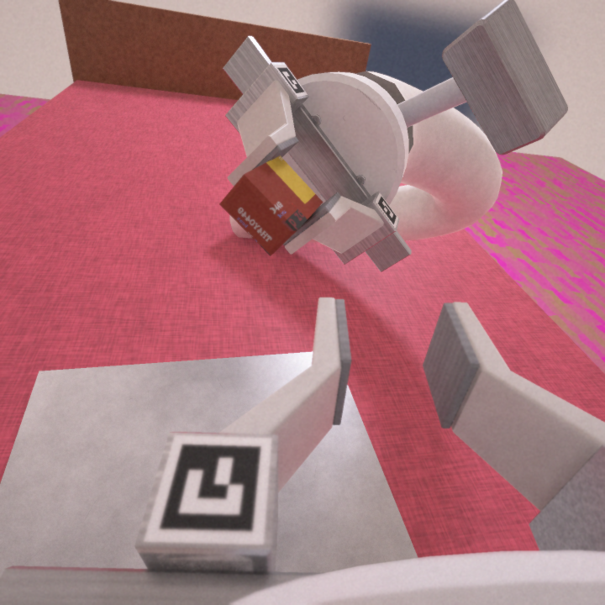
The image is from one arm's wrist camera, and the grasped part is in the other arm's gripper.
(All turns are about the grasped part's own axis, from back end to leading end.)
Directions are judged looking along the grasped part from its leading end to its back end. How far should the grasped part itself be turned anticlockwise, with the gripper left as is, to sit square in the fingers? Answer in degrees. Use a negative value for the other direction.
-5
